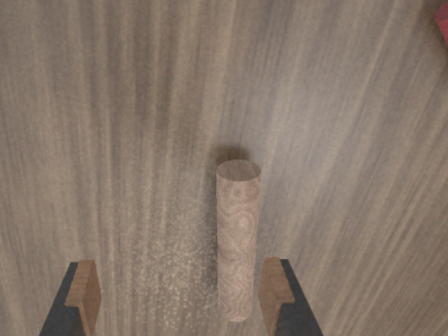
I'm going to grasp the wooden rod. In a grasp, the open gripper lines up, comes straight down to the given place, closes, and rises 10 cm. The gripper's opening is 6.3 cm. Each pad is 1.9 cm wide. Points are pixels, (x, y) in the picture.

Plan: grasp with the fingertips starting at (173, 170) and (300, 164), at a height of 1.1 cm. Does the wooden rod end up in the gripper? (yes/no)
yes
